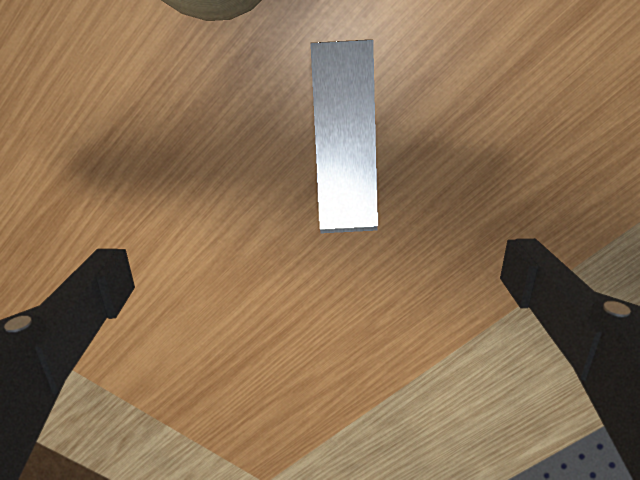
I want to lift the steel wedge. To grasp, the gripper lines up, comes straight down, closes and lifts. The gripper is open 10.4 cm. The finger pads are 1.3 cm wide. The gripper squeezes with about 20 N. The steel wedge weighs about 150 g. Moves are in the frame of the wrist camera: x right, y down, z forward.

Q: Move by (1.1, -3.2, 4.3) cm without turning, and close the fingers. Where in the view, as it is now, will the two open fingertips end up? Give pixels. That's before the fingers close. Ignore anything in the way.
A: (209, 175) and (486, 169)

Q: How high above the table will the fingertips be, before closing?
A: 2.1 cm

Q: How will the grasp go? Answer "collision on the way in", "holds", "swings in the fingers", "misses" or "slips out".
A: misses

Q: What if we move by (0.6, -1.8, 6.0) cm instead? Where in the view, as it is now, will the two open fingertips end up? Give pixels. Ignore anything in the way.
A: (205, 214) and (457, 208)
